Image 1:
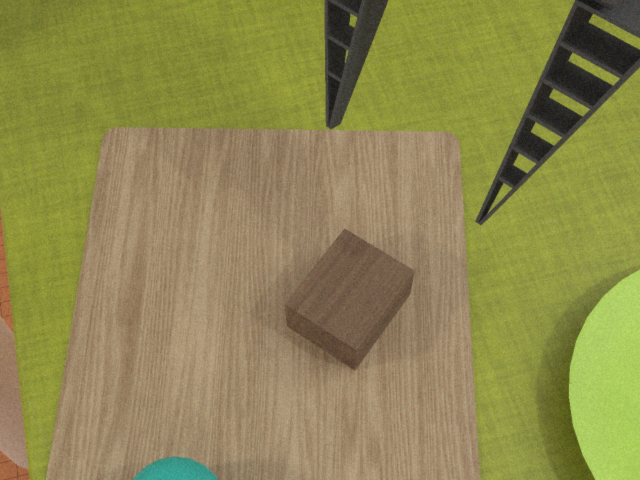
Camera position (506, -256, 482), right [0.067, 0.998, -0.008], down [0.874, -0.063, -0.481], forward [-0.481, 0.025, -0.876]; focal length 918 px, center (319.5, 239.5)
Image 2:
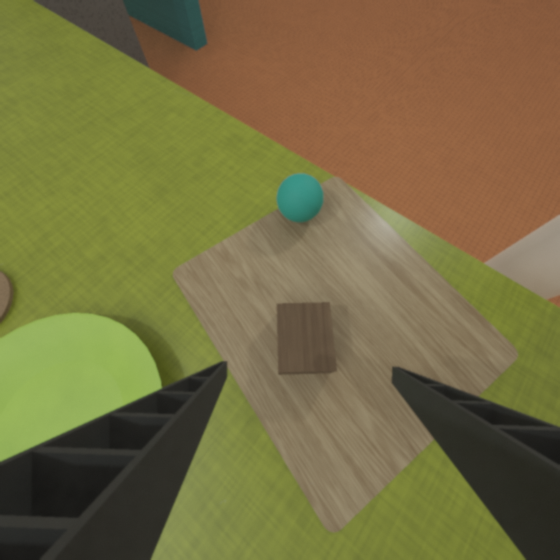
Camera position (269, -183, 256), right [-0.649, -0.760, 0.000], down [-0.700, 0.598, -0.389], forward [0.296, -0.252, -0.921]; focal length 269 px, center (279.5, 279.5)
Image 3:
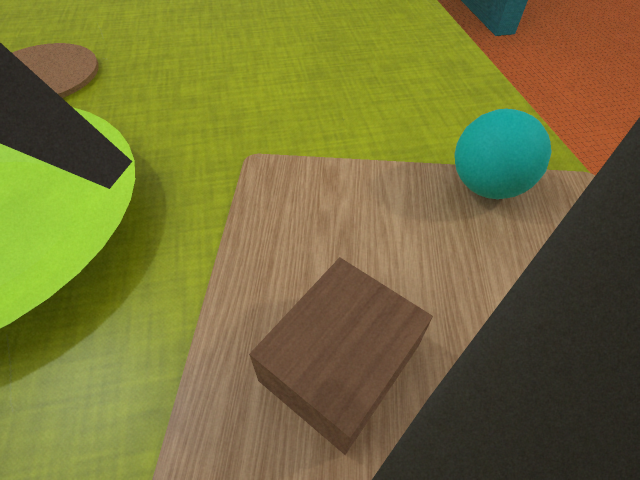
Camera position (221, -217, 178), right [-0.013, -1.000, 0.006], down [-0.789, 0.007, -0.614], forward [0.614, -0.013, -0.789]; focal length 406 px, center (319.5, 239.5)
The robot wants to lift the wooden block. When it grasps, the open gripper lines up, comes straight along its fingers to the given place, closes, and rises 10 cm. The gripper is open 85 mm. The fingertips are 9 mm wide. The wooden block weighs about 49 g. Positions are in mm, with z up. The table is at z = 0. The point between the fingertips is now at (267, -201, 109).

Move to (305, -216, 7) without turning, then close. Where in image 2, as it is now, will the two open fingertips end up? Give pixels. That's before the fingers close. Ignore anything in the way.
(235, 334) and (328, 337)

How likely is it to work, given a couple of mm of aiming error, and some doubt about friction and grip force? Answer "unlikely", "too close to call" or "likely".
too close to call
